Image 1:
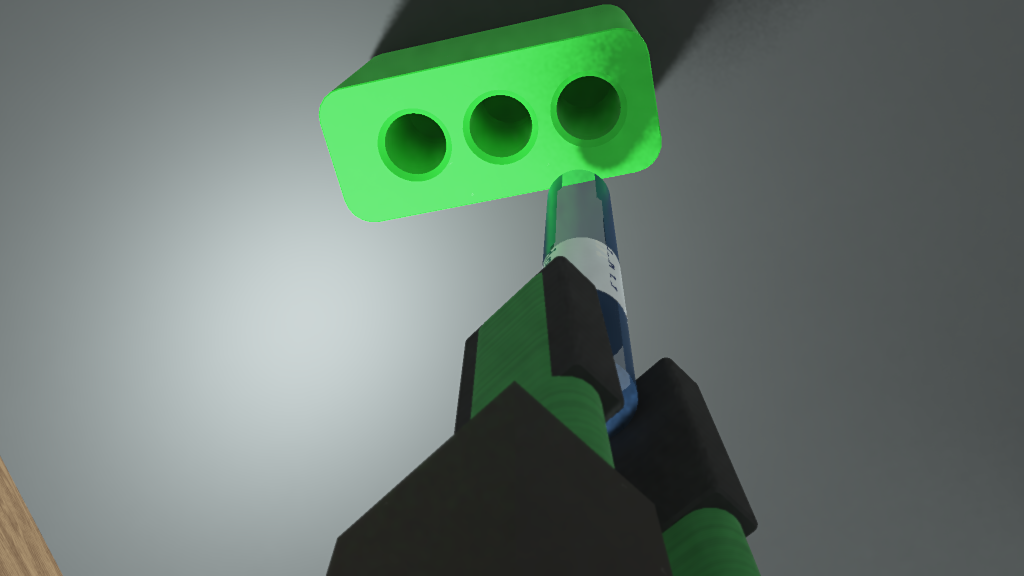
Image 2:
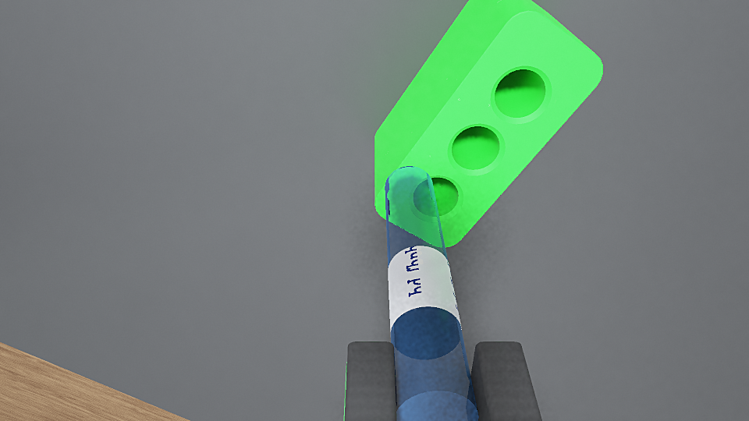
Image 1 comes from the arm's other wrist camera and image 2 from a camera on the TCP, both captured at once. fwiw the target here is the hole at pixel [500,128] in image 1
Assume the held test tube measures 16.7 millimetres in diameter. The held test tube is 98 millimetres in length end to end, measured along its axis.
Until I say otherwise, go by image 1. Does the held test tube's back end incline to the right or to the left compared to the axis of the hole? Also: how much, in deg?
Left, 0.7°
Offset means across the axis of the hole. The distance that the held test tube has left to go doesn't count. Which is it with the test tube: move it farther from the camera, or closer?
Move it closer to the camera, 13.1 mm.
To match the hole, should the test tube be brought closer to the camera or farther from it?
Closer
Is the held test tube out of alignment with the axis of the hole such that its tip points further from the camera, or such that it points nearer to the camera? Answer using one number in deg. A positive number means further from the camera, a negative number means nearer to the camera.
-0.6
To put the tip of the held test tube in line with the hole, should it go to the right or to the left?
Left
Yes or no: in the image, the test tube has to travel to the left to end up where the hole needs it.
Yes
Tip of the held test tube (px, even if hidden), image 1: (578, 198)
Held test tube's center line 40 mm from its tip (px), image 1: (580, 257)
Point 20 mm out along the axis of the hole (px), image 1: (495, 146)
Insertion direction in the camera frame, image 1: [0.05, -0.42, 0.91]
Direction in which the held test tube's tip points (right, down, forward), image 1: [0.06, -0.43, 0.90]
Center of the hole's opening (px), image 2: (476, 150)
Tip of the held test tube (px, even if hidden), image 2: (408, 186)
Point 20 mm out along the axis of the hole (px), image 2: (485, 176)
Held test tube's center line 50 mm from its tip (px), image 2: (419, 273)
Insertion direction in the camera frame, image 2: [0.00, -0.53, 0.85]
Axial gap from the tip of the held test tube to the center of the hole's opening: 17.8 mm
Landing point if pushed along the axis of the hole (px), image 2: (406, 163)
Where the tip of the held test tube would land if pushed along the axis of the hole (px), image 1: (577, 178)
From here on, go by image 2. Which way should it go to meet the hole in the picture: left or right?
Right
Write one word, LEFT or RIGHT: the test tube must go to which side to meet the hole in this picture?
RIGHT
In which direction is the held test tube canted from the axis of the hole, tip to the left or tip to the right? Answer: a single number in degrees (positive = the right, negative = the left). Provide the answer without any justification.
-0.3
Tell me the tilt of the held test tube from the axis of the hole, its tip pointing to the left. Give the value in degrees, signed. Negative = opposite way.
0.3
